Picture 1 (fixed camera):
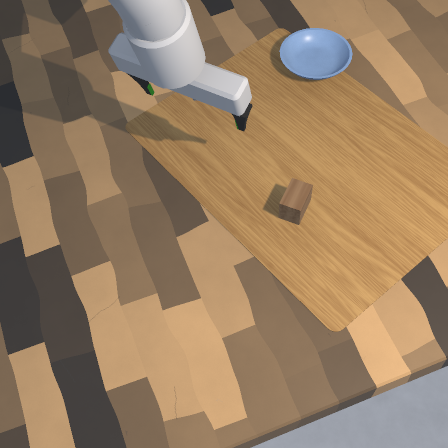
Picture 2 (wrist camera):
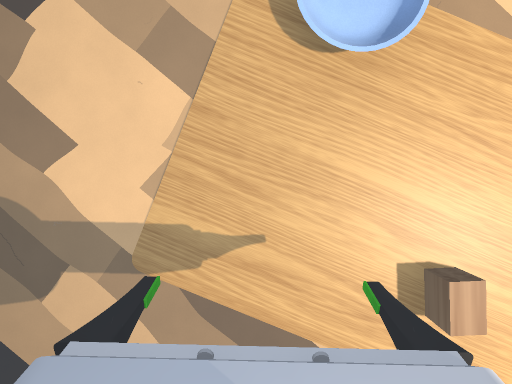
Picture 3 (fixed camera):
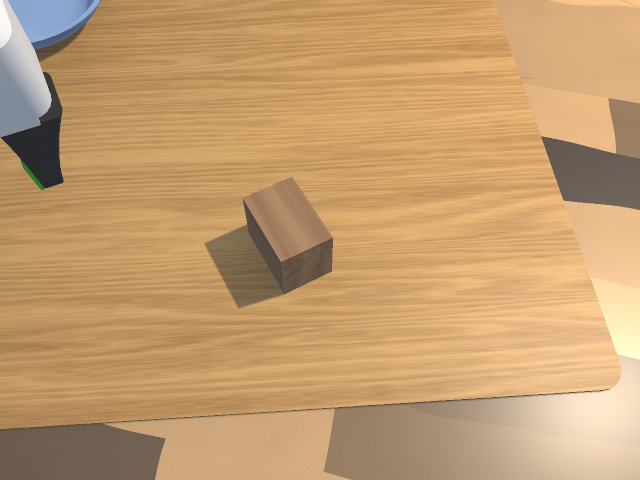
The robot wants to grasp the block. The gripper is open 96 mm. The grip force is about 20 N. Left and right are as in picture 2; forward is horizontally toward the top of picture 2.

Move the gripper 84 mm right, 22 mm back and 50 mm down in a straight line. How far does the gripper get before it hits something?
About 67 mm
